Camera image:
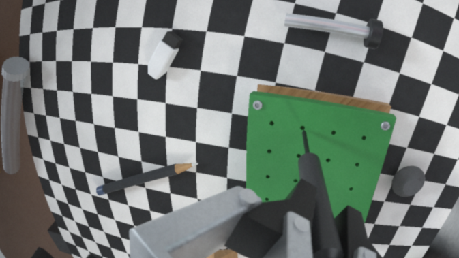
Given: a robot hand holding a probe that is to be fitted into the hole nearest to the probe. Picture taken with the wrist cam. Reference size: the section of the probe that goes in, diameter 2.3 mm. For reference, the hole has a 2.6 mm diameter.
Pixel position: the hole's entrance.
(302, 128)
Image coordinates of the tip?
(303, 130)
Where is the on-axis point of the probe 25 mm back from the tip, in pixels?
(307, 153)
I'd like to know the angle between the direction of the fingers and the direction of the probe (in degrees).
12
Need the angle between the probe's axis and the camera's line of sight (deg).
27
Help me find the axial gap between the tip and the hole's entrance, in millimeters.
1.5
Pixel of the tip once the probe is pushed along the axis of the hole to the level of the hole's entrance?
(304, 129)
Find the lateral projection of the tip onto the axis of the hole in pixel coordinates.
(302, 129)
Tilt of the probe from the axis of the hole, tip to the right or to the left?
left
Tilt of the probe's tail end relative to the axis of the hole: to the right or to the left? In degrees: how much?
10 degrees right
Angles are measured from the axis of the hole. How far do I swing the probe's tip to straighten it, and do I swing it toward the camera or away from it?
3°, away from the camera
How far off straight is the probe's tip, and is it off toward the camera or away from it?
3°, toward the camera
